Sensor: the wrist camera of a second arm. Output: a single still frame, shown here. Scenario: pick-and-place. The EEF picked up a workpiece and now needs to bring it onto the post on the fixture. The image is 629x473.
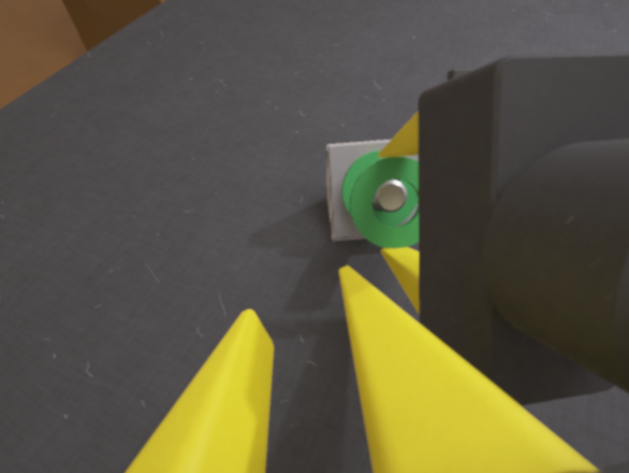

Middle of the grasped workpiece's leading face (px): (394, 202)
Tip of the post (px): (391, 197)
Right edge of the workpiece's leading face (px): (438, 202)
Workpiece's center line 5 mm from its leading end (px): (395, 203)
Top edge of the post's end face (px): (392, 183)
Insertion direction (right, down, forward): [-0.03, -0.27, 0.96]
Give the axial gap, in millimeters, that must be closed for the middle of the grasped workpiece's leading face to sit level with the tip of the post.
Can't tell exactly when looking along the axis: roughly 0 to 14 mm. A look from the side would help.
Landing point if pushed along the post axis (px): (392, 201)
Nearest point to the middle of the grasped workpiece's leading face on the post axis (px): (393, 198)
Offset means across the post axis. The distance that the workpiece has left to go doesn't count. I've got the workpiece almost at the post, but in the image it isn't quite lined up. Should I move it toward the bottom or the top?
top
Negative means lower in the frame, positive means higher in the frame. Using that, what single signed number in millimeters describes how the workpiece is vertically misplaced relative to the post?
-3 mm
